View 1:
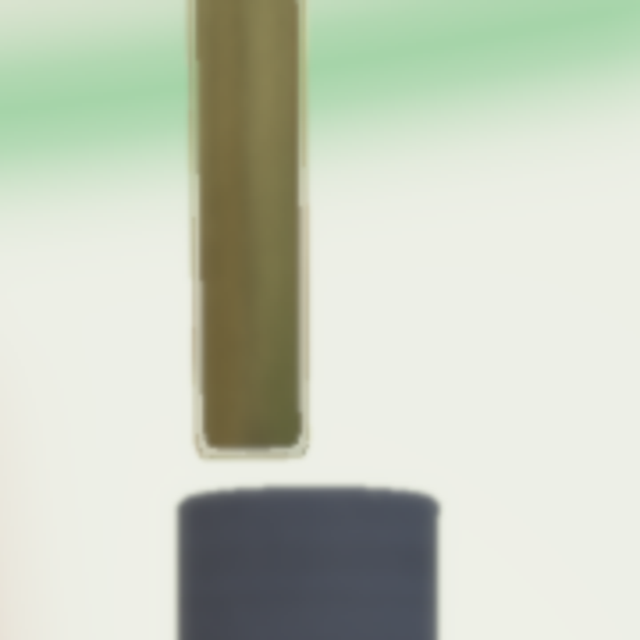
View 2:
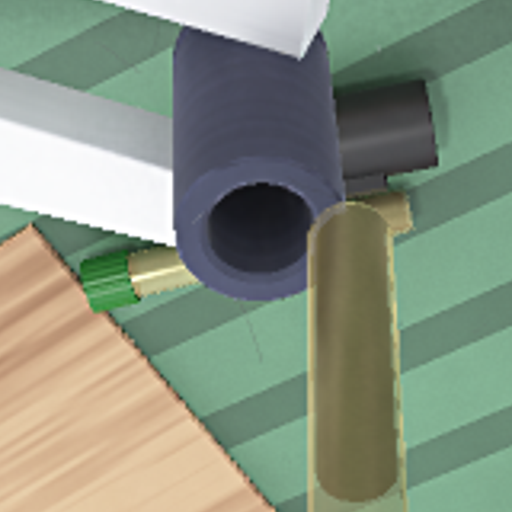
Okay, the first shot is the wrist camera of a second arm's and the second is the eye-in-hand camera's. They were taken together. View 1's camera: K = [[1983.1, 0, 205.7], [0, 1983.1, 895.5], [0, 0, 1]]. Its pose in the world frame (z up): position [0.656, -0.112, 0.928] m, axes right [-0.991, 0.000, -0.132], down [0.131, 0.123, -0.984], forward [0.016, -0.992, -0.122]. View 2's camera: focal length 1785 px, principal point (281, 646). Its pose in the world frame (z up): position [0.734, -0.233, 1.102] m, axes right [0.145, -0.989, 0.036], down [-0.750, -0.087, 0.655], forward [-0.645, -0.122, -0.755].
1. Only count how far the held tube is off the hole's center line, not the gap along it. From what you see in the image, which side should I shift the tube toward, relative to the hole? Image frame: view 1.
The right

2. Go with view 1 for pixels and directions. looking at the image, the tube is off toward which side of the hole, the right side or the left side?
the left side

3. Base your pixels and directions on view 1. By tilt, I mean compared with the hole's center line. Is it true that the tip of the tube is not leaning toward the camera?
Yes

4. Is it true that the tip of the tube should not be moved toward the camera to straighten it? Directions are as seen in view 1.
No

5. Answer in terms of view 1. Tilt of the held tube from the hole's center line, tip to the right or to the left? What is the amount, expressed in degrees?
1° right

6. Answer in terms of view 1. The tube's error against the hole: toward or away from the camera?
Away

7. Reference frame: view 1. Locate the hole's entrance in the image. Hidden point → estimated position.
(308, 499)

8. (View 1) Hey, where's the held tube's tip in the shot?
(252, 457)

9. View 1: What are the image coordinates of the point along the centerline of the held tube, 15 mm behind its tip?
(249, 241)

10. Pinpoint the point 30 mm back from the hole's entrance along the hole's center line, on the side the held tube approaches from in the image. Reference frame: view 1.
(310, 42)

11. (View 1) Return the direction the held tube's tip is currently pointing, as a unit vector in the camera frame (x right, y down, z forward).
[0.02, 0.99, 0.15]

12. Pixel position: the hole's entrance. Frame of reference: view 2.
(261, 233)

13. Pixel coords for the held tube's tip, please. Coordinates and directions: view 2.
(350, 234)

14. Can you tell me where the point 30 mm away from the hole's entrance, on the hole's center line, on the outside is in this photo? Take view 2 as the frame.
(273, 430)

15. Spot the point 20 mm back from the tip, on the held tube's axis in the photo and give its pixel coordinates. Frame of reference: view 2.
(353, 360)

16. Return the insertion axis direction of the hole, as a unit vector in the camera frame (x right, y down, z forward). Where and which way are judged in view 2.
[-0.05, -0.75, 0.66]

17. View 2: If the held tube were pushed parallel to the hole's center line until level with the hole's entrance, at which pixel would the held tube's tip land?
(347, 211)

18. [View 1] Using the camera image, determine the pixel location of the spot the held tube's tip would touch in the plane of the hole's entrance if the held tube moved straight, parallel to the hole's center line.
(252, 511)

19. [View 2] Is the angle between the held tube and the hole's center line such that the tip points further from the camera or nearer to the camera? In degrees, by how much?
2° further

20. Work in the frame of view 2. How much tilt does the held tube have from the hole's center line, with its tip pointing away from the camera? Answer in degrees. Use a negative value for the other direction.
2
